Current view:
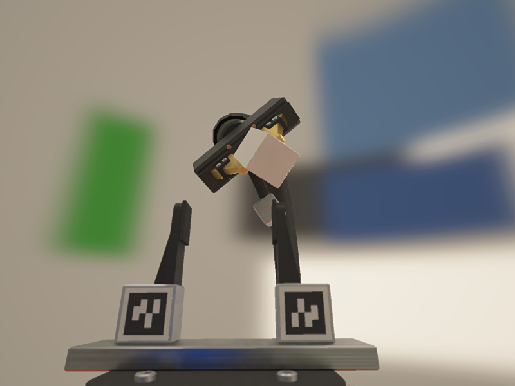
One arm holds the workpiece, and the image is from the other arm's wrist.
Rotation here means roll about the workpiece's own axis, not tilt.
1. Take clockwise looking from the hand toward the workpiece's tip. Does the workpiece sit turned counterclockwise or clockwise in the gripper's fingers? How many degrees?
Clockwise, 19°
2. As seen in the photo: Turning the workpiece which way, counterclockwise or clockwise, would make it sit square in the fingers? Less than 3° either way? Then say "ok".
Clockwise
